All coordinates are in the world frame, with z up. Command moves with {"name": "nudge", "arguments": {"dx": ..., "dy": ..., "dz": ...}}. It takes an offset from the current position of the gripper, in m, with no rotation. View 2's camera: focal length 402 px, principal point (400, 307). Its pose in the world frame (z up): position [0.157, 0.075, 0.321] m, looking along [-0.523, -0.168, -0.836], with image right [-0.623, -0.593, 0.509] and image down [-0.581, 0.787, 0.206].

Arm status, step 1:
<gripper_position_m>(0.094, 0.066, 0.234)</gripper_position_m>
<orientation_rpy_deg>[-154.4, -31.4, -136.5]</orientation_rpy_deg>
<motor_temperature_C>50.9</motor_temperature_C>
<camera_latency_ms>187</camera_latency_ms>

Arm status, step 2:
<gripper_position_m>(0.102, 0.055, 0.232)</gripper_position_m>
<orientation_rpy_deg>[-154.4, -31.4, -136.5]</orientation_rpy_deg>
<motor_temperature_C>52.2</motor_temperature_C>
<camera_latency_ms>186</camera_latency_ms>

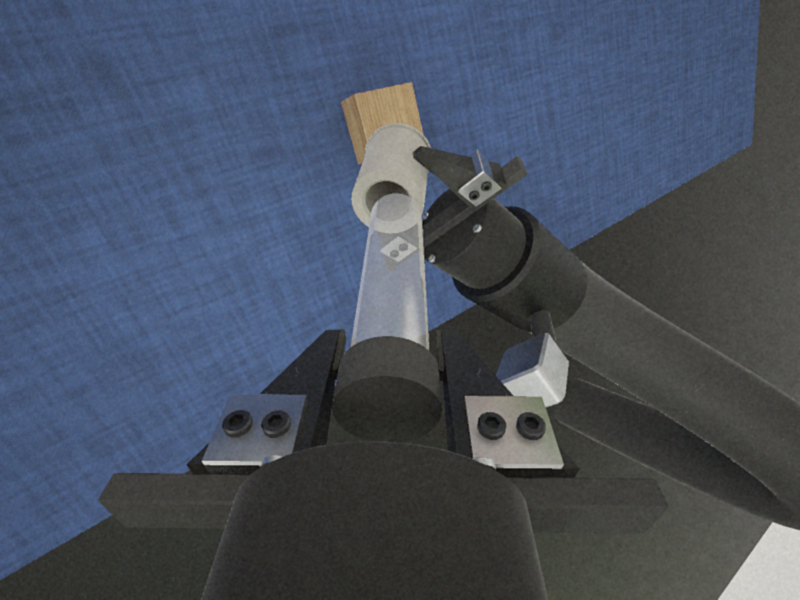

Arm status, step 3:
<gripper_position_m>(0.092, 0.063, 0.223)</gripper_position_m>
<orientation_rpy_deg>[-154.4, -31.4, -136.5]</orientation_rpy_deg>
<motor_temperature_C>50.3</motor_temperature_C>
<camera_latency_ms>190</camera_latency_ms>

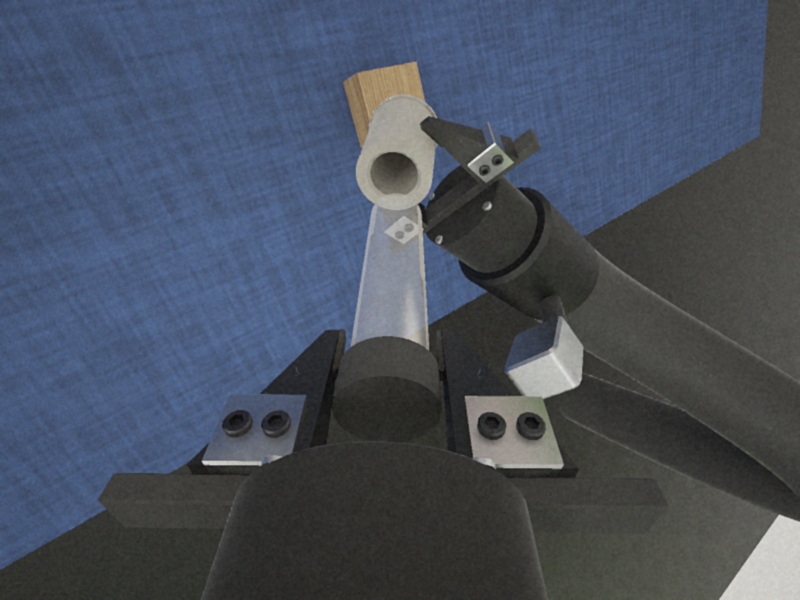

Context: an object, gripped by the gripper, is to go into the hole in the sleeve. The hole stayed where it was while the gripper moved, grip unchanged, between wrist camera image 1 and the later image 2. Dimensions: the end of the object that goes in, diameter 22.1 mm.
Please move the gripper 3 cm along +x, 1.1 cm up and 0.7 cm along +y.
{"name": "nudge", "arguments": {"dx": 0.030, "dy": 0.007, "dz": 0.011}}
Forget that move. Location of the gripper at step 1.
(0.094, 0.066, 0.234)
